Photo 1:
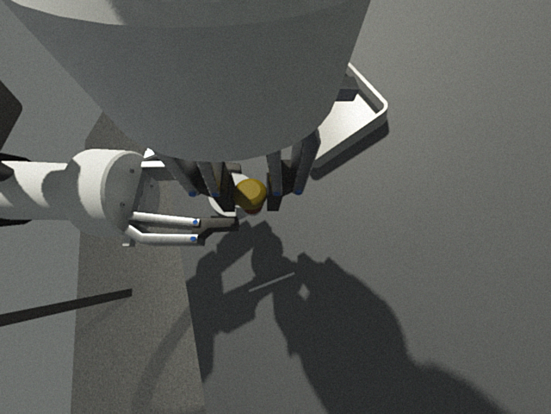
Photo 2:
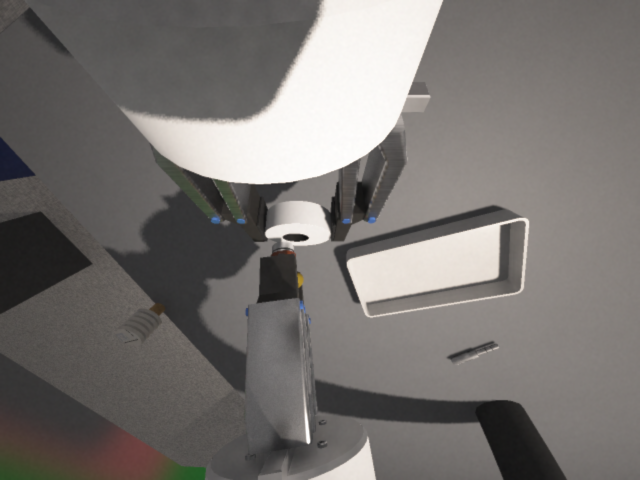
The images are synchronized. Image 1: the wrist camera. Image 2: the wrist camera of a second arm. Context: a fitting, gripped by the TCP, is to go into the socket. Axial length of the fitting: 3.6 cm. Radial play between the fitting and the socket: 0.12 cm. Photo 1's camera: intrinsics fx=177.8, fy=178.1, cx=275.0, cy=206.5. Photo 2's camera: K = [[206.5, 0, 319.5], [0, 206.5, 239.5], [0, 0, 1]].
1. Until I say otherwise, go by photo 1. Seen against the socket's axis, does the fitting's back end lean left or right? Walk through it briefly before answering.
Tip at (253, 208)
30 mm back along its center line: (250, 193)
If it were straight, that would be at (256, 197)
The difference has a component of 6.7 px left
At about 1.2 px/mm, that's 6.7 / 1.2 = 5.6 mm
Its back end leans asin(5.6 / 30) = 11° that way, so its tip points right
So: left
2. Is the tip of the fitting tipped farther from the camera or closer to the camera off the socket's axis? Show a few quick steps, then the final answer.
If it were straight, the fitting would be seen about 18° from end-on
It's seen about 25° from end-on
Its back end leans 25 - 18 = 7° farther from the camera, so its tip points closer to the camera
So: closer
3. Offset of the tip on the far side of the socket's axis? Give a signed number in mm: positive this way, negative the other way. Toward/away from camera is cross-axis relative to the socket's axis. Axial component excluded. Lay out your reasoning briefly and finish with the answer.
Photo 1: tip at (253, 208), socket at (236, 196)
Photo 2: tip at (282, 246), socket at (295, 237)
Let g be the gap along the axis, d the offset away from photo 1's camera, and s the offset to the right in photo 1
s ≈ 17.5 mm
In photo 1 it looks -11.3 mm out along the axis: 0.36 g + 0.92 d - 0.12 s = -11.3
In photo 2 it looks 7.5 mm out along the axis: 0.95 g - 0.01 d + 0.32 s = 7.5
Solving: g = 1.9 mm, d = -10.7 mm
So: -10.7
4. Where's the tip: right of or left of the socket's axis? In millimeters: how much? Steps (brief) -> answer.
Tip at (253, 208), socket at (236, 196)
Gap along the axis ≈ 1.9 mm
Pushed straight in, it lands at (252, 208)
Its miss has a component of 17.6 px right
Scale that way ≈ 1.01 px/mm
Offset = 17.6 / 1.01 = 17.4 mm
So: right, 17.4 mm
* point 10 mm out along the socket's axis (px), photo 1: (237, 192)
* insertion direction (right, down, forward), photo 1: [-0.21, 0.31, 0.93]
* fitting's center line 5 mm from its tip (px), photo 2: (283, 251)
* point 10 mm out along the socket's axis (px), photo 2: (295, 250)
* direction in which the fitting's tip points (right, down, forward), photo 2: [-0.13, -0.87, 0.47]
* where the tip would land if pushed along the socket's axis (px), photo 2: (283, 244)
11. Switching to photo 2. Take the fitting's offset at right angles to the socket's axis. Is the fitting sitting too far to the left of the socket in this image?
Yes
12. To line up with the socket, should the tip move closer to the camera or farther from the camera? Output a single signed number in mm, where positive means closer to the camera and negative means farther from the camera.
+18.0
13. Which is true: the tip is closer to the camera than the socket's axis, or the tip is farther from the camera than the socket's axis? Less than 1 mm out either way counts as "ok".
farther
